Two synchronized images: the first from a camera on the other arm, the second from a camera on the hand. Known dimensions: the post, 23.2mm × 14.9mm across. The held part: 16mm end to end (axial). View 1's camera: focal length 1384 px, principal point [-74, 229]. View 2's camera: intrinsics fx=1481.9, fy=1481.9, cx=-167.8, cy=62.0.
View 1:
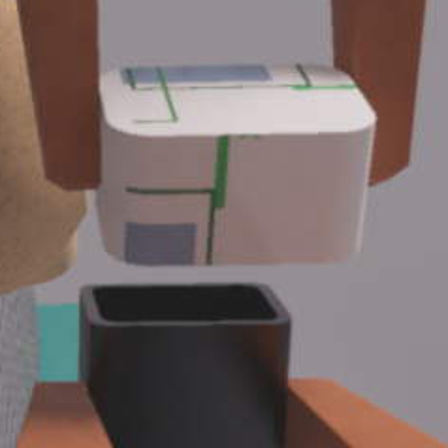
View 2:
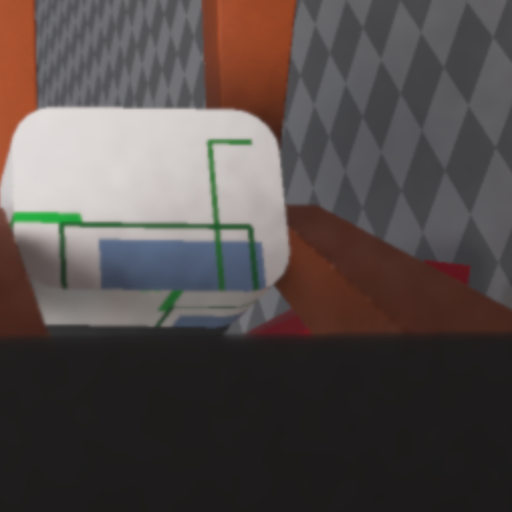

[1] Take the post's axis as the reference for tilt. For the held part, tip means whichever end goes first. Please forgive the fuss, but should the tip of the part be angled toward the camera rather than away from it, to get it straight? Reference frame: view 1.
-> Yes
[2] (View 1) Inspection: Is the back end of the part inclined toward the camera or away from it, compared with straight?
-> The back end is inclined 11° toward the camera.
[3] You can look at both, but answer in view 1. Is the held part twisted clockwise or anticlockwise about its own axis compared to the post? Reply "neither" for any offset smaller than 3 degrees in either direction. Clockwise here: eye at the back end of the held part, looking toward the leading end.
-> neither
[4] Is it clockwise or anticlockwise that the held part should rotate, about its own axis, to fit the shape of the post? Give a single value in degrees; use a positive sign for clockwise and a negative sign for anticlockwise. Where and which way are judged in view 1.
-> -1
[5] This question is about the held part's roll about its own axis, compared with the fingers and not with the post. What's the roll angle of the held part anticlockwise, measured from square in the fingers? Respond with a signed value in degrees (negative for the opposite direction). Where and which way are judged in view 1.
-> -1
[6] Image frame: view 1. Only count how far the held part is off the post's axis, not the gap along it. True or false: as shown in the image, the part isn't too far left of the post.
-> True
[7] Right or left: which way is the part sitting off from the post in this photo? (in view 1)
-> right
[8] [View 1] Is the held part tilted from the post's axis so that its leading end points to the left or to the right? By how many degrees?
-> left, 1 degree
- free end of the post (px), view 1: [182, 302]
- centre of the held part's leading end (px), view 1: [222, 225]
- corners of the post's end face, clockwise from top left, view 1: [77, 284], [266, 281], [296, 323], [90, 325]
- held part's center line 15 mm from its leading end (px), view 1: [230, 104]
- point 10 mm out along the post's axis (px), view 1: [185, 221]
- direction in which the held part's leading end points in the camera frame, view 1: [0.03, 0.89, 0.46]
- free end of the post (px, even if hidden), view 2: [145, 254]
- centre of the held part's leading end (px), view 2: [123, 240]
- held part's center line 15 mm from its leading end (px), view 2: [147, 199]
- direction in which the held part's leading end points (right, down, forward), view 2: [0.02, 0.40, 0.92]
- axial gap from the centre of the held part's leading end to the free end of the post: 1.0 cm
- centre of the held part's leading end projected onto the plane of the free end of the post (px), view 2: [111, 247]
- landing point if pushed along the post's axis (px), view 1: [218, 304]
